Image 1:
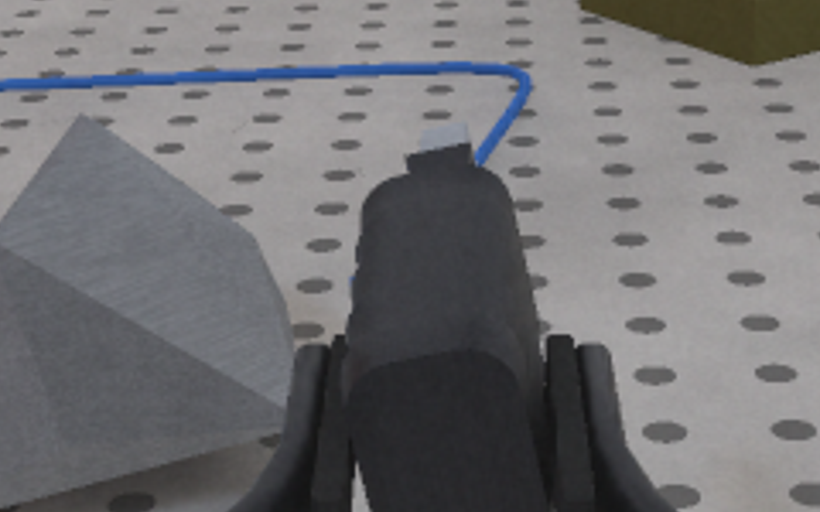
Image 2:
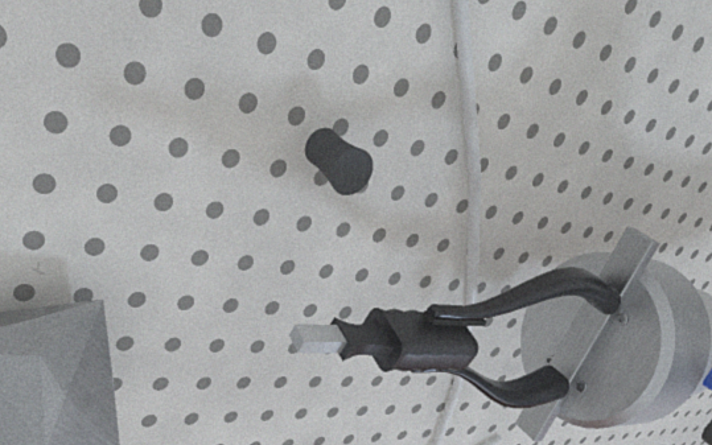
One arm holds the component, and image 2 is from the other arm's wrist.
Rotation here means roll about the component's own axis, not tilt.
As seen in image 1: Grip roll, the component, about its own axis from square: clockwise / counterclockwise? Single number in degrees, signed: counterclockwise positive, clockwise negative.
12.5
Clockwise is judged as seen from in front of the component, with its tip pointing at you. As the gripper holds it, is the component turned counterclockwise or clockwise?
clockwise
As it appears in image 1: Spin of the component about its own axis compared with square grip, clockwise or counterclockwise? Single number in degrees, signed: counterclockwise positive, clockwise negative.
12.5
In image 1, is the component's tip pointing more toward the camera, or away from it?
away
